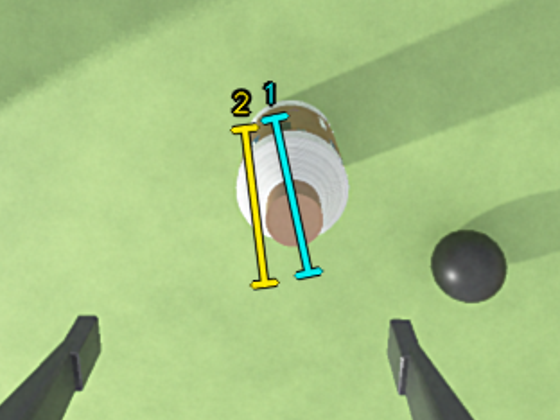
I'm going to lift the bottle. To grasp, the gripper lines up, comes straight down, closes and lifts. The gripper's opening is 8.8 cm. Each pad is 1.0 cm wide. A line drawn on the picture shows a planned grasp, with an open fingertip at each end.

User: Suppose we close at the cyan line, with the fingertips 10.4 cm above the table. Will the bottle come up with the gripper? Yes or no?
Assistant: Yes
